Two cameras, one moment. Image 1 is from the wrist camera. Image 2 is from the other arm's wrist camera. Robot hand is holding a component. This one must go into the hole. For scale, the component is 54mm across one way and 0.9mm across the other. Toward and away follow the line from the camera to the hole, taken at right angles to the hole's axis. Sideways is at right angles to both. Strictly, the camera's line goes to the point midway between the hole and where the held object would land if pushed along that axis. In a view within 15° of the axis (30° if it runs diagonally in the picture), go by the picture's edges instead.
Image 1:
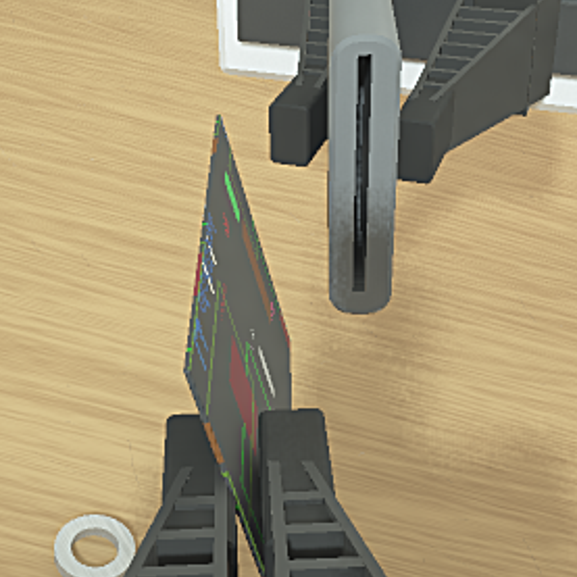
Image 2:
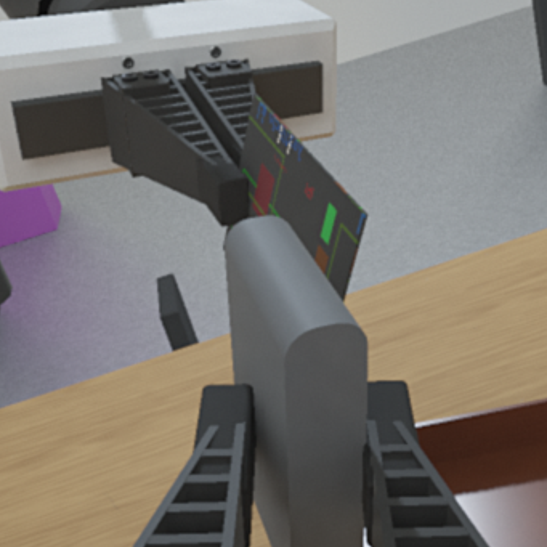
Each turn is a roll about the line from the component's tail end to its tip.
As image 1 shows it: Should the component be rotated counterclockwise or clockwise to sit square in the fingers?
clockwise
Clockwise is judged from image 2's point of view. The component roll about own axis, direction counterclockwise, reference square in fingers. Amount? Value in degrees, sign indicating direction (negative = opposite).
-14
